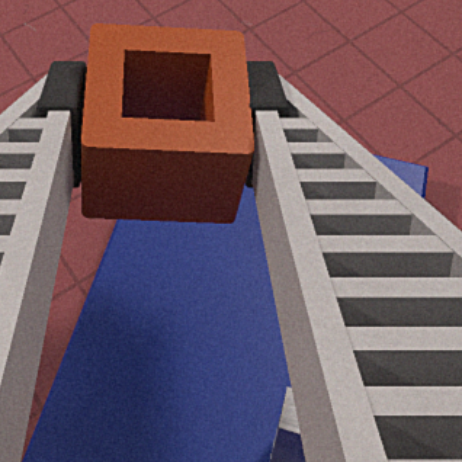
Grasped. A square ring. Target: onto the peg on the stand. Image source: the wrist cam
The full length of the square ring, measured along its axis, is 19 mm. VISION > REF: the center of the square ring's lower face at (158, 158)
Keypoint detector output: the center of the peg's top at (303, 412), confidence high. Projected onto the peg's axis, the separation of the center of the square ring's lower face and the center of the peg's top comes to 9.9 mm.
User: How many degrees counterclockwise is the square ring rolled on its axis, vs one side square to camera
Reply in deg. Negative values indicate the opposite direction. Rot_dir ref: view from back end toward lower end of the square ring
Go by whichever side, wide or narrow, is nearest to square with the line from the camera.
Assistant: 6
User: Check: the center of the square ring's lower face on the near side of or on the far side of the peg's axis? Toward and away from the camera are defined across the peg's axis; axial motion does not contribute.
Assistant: Far side
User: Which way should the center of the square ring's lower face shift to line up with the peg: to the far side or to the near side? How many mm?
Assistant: Near side, 36.5 mm
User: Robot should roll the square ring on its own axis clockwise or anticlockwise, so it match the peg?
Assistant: clockwise
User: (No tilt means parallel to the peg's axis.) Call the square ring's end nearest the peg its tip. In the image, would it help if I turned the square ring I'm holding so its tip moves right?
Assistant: Yes
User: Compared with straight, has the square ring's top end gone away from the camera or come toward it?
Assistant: Away
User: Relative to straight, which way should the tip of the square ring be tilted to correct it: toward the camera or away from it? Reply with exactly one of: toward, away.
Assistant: away
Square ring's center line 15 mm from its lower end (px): (165, 102)
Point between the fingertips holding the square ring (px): (162, 99)
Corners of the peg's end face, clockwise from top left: (287, 386), (327, 398), (320, 440), (278, 427)
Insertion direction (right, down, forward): [0.04, 0.64, 0.77]
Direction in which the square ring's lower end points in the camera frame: [-0.08, 0.66, 0.75]
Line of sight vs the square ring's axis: 36°
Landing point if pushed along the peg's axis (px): (161, 189)
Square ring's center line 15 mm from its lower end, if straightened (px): (155, 104)
